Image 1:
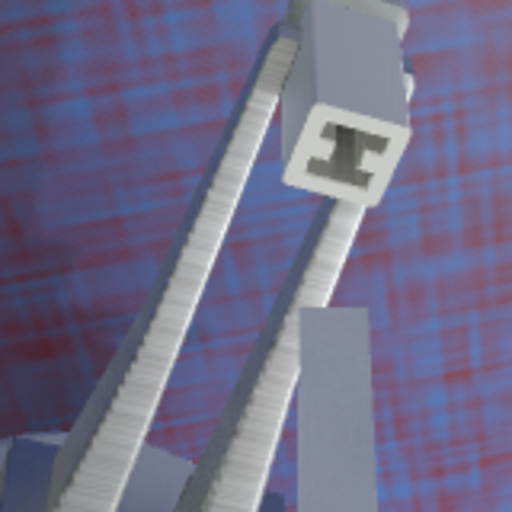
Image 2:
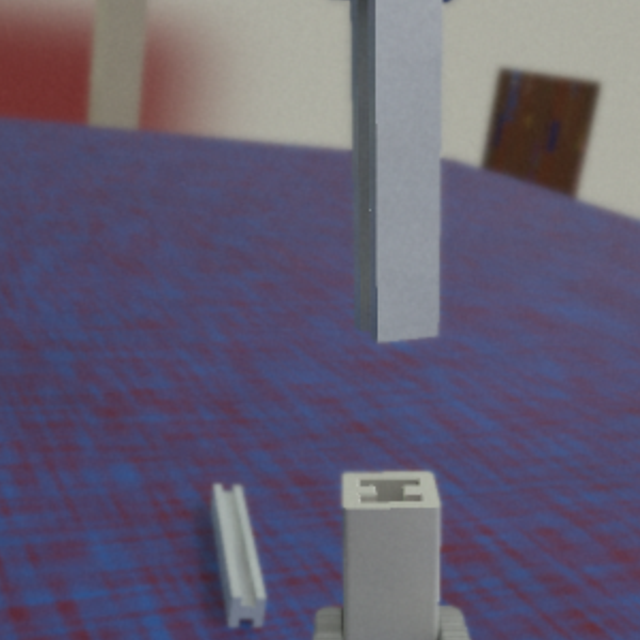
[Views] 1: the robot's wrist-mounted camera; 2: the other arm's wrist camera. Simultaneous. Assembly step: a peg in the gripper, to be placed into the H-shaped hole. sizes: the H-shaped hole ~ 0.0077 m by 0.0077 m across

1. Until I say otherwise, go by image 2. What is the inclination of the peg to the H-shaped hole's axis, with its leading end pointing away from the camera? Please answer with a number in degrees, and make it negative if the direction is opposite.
+1.6
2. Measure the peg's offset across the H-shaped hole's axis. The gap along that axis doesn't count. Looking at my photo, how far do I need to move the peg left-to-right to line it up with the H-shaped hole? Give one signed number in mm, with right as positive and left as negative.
-0.7 mm
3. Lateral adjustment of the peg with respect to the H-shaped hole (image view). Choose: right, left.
Left
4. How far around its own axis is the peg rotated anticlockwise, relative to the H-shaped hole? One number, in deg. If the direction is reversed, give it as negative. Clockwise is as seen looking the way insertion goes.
+19.1
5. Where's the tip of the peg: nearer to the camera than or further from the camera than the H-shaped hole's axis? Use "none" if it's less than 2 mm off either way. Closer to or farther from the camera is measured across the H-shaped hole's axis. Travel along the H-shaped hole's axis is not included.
nearer
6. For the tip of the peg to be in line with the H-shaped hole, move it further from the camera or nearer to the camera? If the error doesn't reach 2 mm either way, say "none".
further
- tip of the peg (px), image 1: [332, 332]
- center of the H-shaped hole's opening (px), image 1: [346, 156]
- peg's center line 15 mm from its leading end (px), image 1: [335, 435]
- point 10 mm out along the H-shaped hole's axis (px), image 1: [349, 208]
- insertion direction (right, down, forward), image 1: [-0.03, -0.62, 0.79]
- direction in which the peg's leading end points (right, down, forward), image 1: [-0.01, -0.64, 0.77]
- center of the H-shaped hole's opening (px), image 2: [389, 489]
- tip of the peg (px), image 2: [395, 331]
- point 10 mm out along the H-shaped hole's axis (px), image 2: [389, 415]
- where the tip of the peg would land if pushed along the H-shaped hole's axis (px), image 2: [394, 512]
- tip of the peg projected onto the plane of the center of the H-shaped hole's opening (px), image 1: [326, 205]
